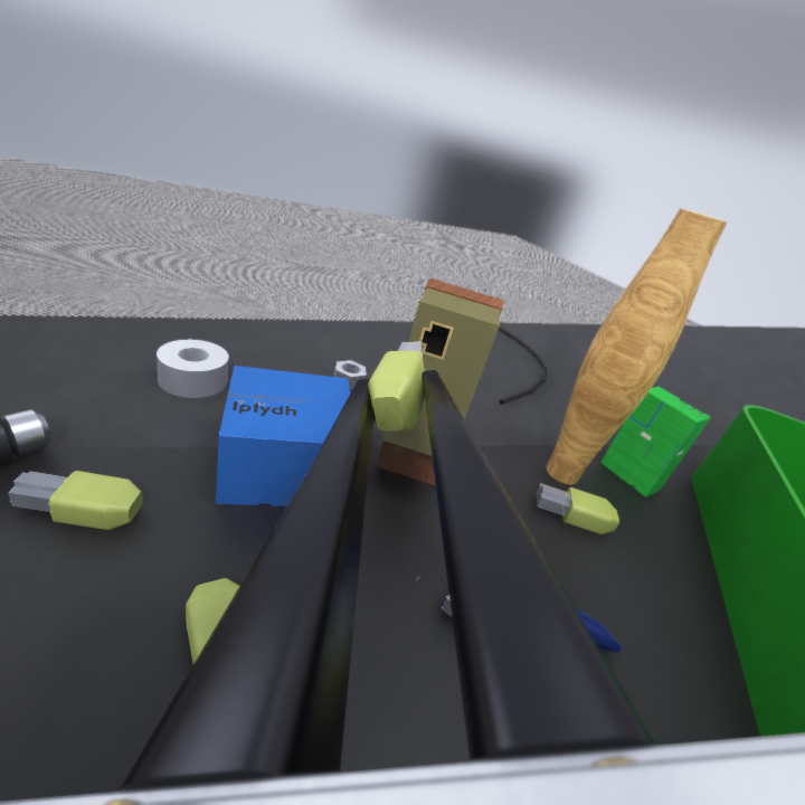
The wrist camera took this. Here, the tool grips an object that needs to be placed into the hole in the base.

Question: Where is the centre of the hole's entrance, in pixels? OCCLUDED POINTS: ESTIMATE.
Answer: [437, 340]
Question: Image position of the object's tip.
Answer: [413, 357]
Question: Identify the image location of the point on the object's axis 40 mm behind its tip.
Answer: [388, 413]
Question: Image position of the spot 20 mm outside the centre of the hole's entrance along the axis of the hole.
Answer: [429, 360]
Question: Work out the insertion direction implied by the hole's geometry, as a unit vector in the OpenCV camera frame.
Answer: [0.19, -0.47, 0.86]
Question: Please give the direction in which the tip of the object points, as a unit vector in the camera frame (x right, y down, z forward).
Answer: [0.19, -0.47, 0.86]
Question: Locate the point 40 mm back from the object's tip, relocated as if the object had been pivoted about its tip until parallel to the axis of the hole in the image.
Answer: [388, 413]
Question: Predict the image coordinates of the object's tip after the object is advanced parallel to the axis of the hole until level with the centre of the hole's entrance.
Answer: [422, 336]
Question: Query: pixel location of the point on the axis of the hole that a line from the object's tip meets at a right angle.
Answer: [429, 361]
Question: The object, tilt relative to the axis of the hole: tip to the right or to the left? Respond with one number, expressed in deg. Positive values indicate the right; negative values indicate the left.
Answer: 0
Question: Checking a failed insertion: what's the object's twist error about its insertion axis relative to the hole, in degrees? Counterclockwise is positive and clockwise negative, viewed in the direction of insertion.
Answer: 21°
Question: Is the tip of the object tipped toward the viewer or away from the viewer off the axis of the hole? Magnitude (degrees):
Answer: 0 degrees
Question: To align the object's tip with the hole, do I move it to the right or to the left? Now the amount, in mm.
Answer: right, 5.7 mm
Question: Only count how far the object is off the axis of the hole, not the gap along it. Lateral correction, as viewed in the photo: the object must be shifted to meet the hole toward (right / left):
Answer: Right
